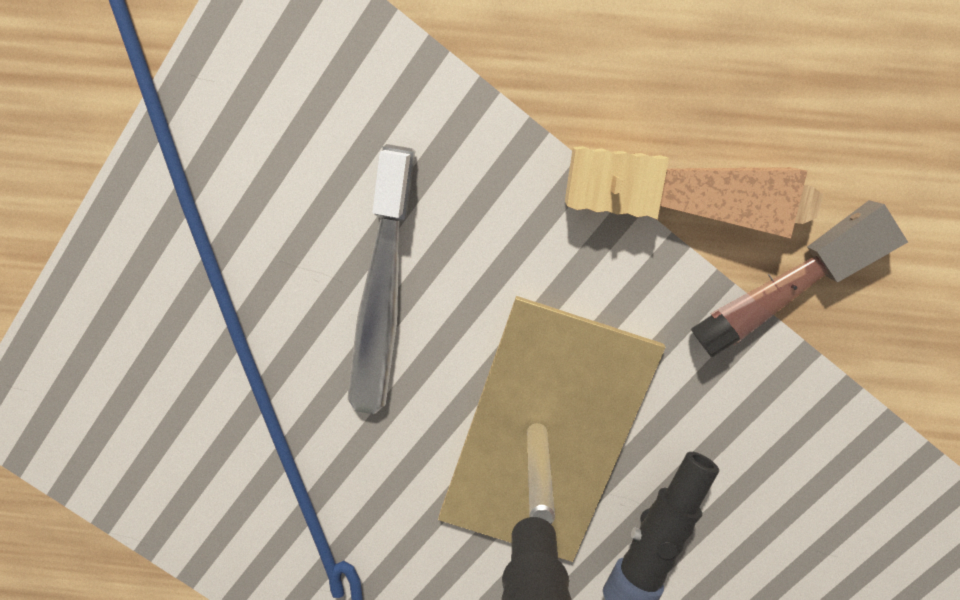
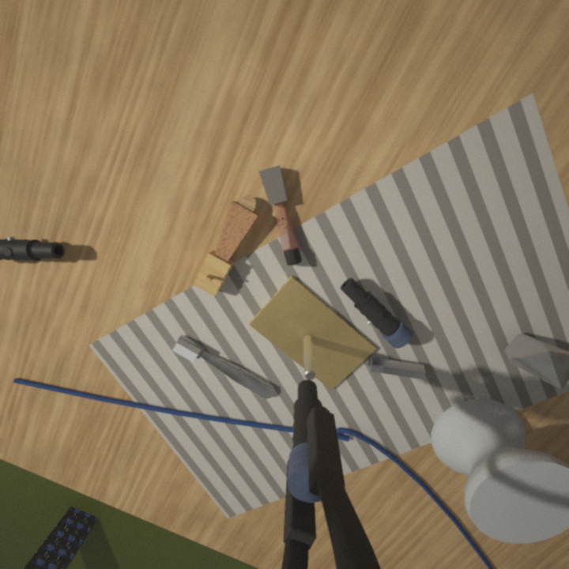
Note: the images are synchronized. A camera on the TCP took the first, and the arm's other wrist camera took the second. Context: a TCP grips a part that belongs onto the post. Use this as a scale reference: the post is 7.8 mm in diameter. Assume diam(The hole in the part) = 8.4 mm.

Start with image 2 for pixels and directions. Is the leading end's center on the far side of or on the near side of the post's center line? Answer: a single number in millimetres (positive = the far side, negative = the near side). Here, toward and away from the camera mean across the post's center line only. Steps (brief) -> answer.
Image 2: leading end at [307, 387], post at [309, 376]
Image 1: leading end at [533, 535], post at [542, 517]
Let g be the gap along the axis, d the offset away from image 2's camera, and s the offset to the right in image 2
s ≈ -2.0 mm
In image 2 it looks 7.4 mm out along the axis: 0.56 g + 0.83 d + 0.01 s = 7.4
In image 1 it looks -2.8 mm across the axis (right is positive): -0.93 d + 0.37 s = -2.8
Solving: g = 10.0 mm, d = 2.2 mm
=> 2.2

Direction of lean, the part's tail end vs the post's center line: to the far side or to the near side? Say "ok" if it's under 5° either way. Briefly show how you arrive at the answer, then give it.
Leading end at [307, 387]
20 mm back along its center line: [308, 408]
If it were straight, that would be at [308, 408]
The difference has a component of 0.0 px to the near side
At about 1.4 px/mm, that's 0.0 / 1.4 = 0.0 mm
Its tail end leans asin(0.0 / 20) = 0° that way
=> ok

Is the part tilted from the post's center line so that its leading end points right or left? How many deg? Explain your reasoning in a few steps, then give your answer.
Leading end at [307, 387]
20 mm back along its center line: [308, 408]
If it were straight, that would be at [308, 408]
The difference has a component of 0.0 px left
At about 1.67 px/mm, that's 0.0 / 1.67 = 0.0 mm
Its tail end leans asin(0.0 / 20) = 0° that way
=> 0°

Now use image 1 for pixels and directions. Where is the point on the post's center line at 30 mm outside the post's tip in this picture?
[546, 586]

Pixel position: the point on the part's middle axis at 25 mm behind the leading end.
[536, 596]

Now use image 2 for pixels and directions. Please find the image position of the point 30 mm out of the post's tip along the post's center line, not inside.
[311, 405]

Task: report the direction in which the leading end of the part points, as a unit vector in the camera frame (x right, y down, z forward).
[0.06, -0.28, 0.96]

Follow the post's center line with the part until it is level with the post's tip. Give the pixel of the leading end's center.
[307, 378]

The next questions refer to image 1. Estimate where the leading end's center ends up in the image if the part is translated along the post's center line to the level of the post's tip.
[533, 515]

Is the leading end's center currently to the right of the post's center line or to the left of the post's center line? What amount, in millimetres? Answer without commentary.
left, 2.8 mm
